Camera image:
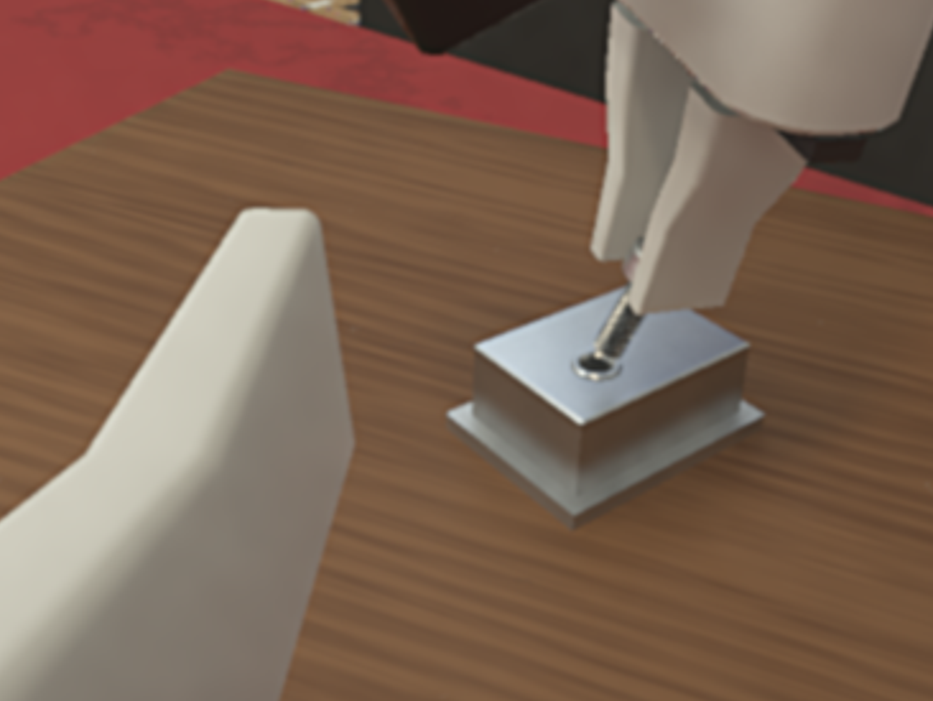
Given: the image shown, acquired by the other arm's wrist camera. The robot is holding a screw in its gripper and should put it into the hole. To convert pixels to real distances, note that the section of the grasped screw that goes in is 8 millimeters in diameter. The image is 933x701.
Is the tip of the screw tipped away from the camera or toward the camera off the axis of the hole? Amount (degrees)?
3.5 deg away
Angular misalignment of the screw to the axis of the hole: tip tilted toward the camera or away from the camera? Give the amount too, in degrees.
3.5 deg away
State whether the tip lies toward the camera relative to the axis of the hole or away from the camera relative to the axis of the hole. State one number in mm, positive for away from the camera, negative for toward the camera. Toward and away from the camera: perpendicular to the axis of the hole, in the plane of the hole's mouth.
-6
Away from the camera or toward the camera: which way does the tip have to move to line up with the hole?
Away
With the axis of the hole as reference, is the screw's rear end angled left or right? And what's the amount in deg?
21.2 deg right
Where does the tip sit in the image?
(607, 349)
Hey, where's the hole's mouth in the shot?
(596, 362)
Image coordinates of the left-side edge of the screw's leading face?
(593, 344)
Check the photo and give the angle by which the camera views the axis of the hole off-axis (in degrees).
57.3
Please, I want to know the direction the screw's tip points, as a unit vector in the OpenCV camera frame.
[-0.42, 0.79, 0.46]
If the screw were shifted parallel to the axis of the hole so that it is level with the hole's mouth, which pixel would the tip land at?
(604, 375)
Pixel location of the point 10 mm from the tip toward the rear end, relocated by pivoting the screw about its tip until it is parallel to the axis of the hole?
(610, 315)
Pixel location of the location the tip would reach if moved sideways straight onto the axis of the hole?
(598, 337)
